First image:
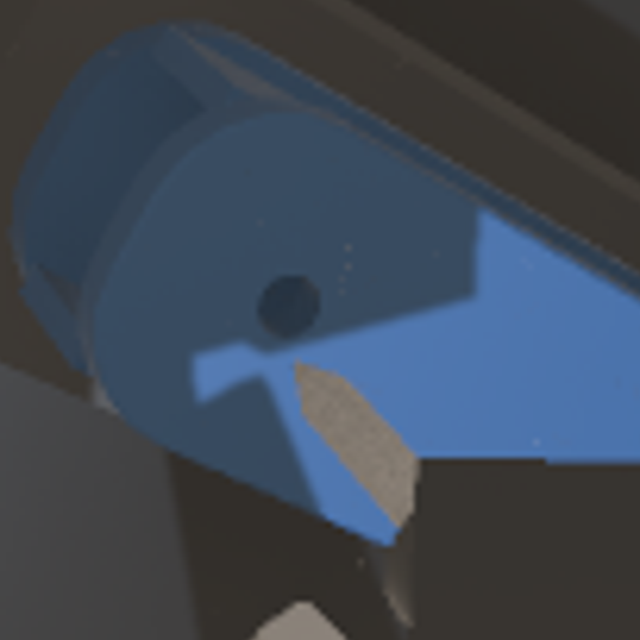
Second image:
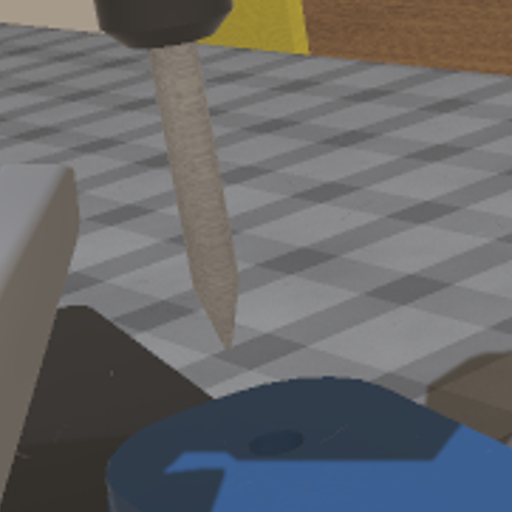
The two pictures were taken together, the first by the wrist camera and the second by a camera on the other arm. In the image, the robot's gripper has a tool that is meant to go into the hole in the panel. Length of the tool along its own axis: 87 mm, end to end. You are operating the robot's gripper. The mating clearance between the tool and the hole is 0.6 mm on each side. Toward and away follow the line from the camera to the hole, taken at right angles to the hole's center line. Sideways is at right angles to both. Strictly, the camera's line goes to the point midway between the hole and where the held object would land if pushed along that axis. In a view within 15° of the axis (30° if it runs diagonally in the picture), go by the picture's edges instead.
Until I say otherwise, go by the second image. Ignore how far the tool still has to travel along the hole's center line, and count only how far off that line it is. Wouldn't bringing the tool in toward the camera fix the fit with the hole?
Yes
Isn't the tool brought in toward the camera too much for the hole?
No
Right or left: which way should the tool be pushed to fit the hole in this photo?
It should be pushed to the right.
